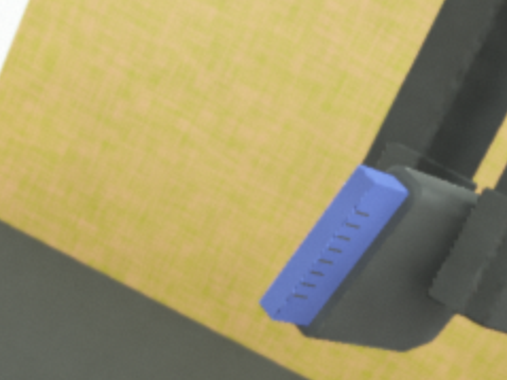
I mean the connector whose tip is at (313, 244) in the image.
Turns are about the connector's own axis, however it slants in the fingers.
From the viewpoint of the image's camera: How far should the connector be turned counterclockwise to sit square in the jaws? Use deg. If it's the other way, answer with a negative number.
15
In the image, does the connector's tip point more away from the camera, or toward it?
Toward
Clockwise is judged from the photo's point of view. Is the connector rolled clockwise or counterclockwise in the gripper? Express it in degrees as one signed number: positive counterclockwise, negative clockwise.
-15
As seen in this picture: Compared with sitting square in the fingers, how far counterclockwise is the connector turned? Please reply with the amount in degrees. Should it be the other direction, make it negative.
-15
